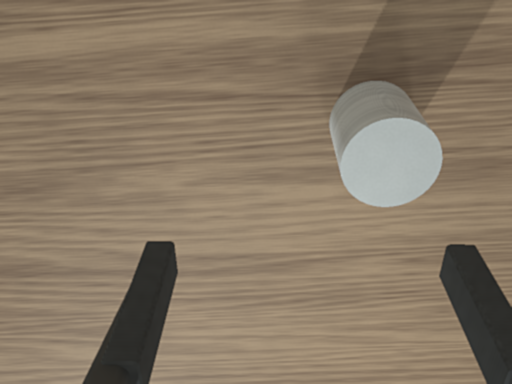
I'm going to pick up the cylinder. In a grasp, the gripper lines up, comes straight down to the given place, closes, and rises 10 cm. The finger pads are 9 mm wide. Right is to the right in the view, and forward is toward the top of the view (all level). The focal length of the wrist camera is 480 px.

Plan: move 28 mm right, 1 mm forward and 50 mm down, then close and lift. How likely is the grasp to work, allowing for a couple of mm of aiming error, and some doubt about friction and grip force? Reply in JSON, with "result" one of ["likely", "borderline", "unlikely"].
{"result": "borderline"}
